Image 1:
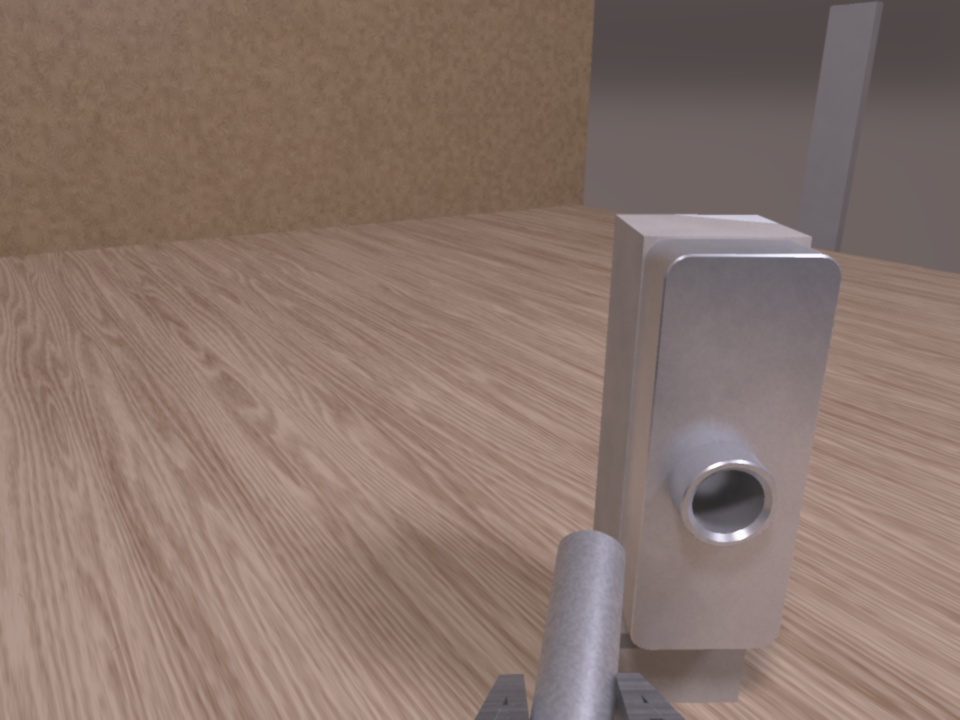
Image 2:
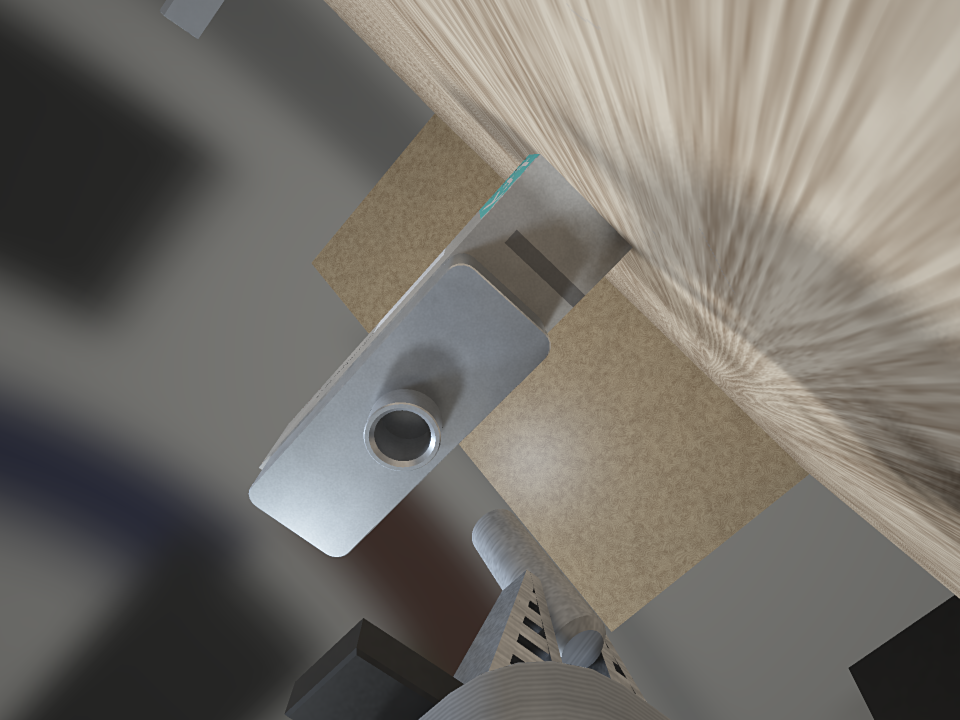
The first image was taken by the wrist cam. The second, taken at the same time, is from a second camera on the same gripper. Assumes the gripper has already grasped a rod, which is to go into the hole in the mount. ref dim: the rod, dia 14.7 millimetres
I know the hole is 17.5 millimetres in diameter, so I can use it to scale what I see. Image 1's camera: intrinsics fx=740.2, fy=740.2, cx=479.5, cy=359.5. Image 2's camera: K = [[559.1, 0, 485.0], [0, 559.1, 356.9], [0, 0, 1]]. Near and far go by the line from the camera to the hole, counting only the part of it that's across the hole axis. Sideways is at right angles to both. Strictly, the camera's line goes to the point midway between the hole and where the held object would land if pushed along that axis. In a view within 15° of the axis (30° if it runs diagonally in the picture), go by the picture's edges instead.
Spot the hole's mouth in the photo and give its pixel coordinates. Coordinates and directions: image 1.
(730,505)
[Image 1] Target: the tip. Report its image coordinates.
(592,546)
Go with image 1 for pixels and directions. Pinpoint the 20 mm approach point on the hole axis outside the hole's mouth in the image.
(762,554)
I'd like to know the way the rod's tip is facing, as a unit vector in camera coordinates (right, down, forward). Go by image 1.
[0.21, -0.57, 0.79]
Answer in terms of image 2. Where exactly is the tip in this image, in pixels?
(492,527)
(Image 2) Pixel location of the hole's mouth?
(402,438)
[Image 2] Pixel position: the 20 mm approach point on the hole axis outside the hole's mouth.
(393,473)
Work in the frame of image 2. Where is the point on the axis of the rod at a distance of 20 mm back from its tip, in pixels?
(522,568)
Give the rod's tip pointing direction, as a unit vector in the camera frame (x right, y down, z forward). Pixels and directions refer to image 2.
[-0.38, -0.27, 0.88]
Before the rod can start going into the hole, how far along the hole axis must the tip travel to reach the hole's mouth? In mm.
14.0 mm
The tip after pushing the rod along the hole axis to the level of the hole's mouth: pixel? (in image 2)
(490,500)
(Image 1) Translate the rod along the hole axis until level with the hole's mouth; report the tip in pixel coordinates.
(582,512)
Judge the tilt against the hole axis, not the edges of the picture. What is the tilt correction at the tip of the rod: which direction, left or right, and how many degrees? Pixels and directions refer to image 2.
Right, 21°
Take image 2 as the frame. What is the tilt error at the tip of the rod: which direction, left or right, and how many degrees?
Left, 21°
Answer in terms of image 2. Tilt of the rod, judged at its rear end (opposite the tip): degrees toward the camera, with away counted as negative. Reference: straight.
5°
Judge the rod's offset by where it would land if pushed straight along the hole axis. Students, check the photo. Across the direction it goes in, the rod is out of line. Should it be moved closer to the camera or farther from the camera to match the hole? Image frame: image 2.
Closer
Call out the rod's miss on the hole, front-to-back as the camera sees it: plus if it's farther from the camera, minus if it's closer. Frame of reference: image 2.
+20.2 mm
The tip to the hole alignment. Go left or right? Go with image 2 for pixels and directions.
left
